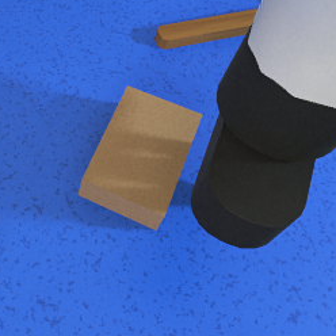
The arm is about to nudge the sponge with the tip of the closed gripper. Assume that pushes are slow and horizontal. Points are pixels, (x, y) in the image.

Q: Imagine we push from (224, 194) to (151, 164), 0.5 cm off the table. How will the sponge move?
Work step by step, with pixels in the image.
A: In the image, it goes mostly left.
The center of mass is at (140, 154). Projected to the push's height, it's at (138, 159).
The push's line passes through the center of mass.
Pushing left, through the center of mass, slides it with almost no turn.
Answer: It slides along with almost no turn.
